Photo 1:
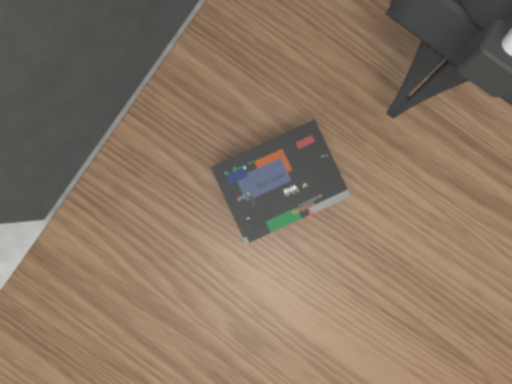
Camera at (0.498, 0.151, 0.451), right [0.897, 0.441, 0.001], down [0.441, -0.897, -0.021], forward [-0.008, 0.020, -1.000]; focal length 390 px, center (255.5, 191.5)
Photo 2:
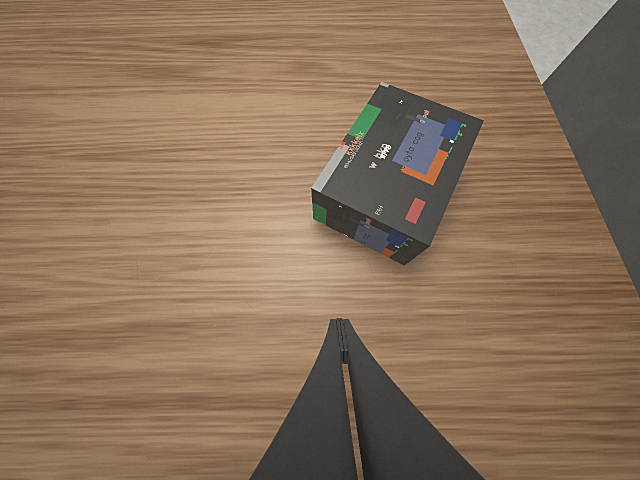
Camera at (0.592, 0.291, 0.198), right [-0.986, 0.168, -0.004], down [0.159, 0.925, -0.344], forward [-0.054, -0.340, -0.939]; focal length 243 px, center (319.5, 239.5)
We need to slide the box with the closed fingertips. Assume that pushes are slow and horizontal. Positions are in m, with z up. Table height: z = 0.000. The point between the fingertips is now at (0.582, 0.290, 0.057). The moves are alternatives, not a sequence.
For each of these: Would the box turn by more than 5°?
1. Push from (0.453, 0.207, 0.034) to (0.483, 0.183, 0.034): Yes
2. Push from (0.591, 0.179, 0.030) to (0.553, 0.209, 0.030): Yes
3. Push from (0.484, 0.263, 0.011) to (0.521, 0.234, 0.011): Yes
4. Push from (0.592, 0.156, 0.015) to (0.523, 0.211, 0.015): Yes
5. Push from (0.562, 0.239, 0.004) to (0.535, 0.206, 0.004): No
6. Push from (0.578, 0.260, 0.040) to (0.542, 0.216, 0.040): No
